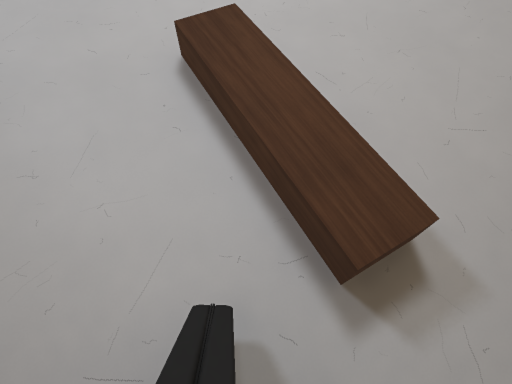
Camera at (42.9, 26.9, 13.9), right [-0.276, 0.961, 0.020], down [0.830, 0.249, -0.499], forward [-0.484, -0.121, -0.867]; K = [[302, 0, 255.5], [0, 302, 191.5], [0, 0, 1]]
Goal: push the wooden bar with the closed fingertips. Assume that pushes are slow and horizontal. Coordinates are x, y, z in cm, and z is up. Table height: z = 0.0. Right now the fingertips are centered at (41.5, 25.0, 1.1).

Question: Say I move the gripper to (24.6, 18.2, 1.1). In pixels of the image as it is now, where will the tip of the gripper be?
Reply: (204, 33)

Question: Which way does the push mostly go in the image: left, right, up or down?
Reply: up

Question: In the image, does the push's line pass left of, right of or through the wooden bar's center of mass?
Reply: Left of it

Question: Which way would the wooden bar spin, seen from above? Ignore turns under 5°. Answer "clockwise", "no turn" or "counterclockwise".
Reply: clockwise
